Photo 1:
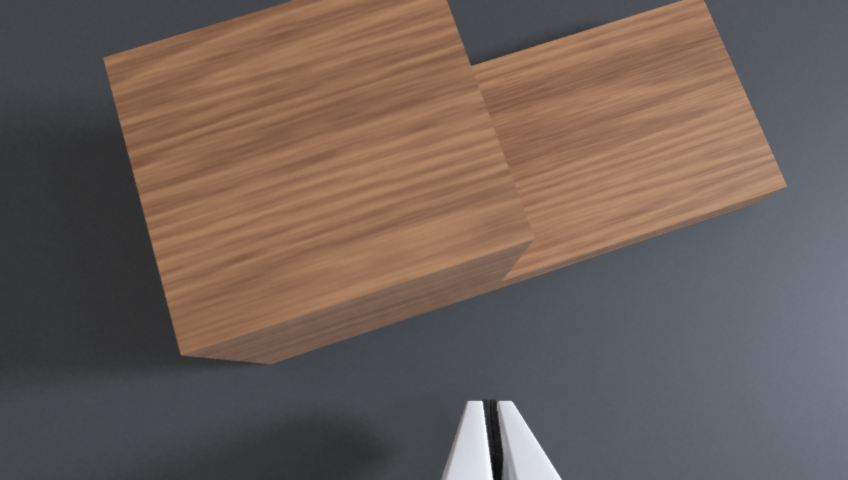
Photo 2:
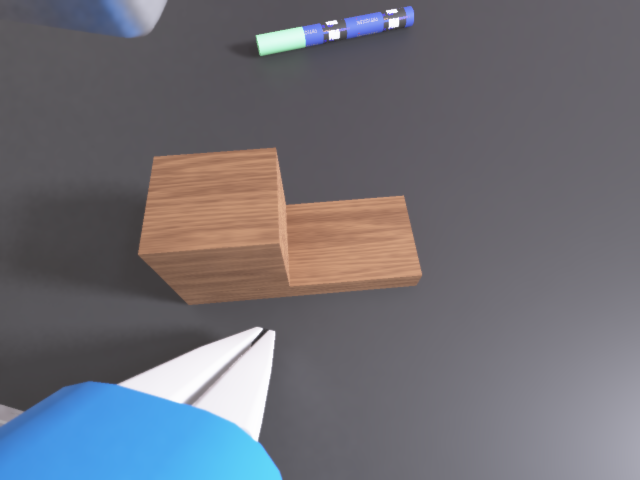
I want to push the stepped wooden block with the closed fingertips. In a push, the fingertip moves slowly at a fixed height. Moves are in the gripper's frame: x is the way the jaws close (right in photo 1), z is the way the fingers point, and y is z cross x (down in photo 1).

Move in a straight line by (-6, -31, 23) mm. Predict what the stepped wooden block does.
It slides, and turns counterclockwise by about 5° (seen from above).

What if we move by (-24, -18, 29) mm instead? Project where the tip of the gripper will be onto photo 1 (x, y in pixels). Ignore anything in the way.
(386, 288)

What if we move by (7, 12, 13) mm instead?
(509, 424)
